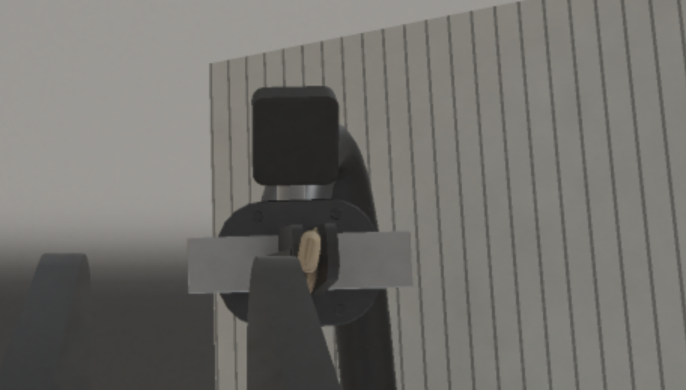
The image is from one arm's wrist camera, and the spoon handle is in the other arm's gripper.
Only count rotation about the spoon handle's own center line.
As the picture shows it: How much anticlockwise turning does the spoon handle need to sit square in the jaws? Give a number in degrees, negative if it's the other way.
12
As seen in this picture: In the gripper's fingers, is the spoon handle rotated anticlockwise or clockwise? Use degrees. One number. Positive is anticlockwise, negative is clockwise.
-12
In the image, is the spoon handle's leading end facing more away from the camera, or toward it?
Toward
